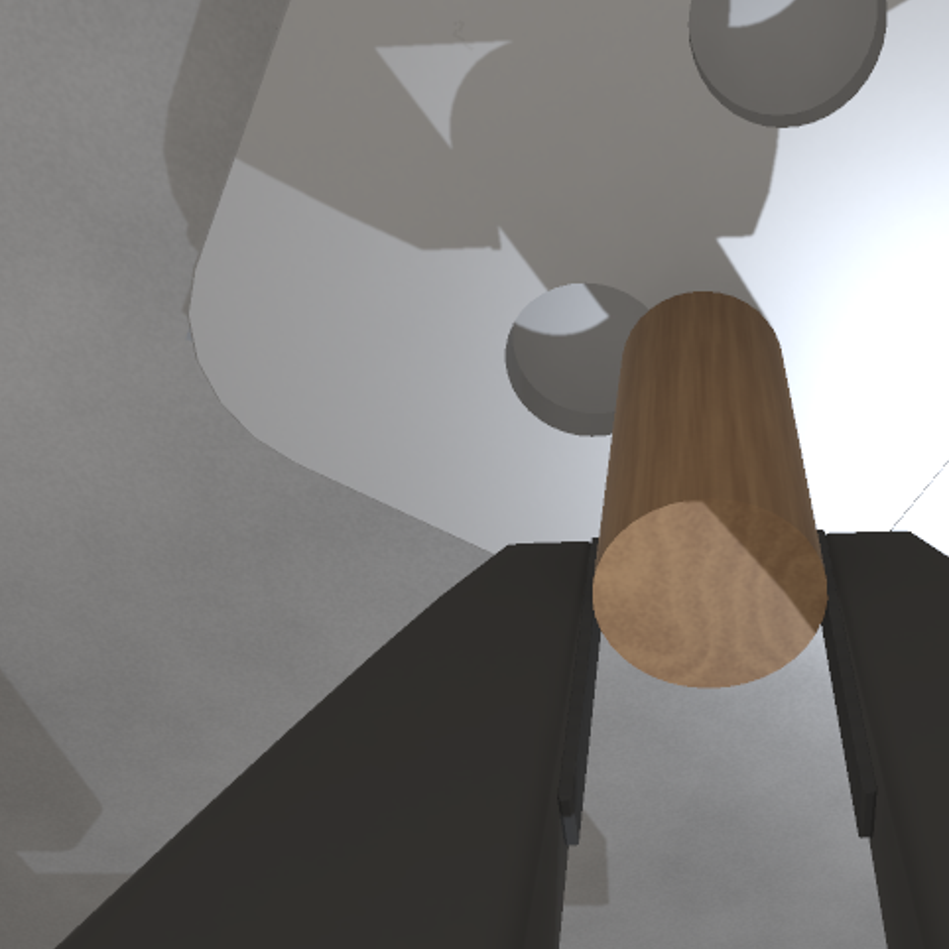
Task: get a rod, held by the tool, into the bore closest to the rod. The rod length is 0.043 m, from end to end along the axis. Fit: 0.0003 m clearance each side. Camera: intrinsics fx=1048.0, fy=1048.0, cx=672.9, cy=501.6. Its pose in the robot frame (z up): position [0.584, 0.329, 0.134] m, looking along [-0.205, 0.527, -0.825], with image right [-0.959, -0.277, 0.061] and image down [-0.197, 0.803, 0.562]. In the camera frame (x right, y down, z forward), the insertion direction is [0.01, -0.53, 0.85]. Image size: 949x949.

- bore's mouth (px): [588, 363]
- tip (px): [702, 368]
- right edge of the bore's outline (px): [671, 369]
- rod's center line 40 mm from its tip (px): [708, 574]
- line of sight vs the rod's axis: 24°
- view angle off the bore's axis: 25°
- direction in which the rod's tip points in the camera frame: [0.01, -0.52, 0.85]

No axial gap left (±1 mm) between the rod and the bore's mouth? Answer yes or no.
yes
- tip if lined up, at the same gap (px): [588, 363]
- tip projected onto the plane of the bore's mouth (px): [702, 367]
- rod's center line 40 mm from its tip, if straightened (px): [709, 577]

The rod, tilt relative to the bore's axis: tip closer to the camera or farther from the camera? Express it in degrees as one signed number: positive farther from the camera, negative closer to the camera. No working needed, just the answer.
0

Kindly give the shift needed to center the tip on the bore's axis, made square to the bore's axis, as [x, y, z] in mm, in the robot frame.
[12.4, 3.1, -0.9]

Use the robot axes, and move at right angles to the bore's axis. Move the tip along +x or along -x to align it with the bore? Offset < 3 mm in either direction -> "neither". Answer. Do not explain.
+x

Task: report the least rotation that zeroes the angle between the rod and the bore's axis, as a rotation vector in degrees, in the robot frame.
[0, 0, 0]
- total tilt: 0°
